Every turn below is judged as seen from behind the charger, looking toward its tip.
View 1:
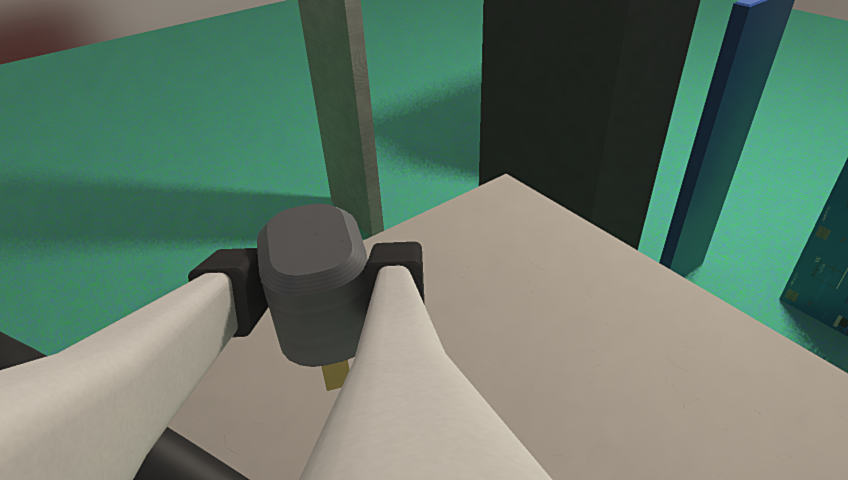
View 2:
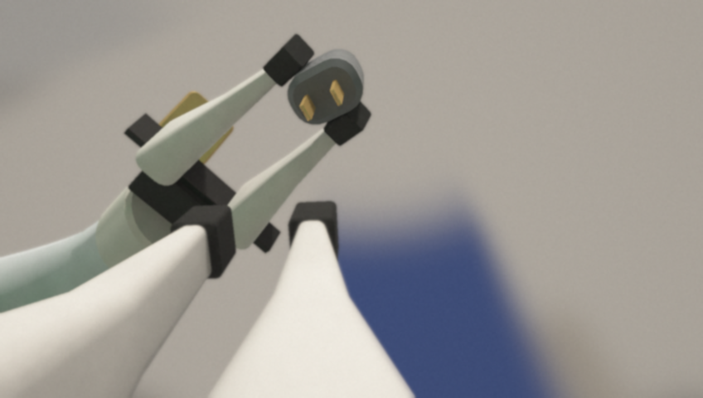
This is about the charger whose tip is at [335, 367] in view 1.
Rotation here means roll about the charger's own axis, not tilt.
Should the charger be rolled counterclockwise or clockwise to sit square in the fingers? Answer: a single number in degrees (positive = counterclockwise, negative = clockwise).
-15
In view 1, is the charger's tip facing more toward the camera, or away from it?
Away
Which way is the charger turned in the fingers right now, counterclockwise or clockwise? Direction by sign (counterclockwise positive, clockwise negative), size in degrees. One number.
15
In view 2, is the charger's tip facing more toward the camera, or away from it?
Toward
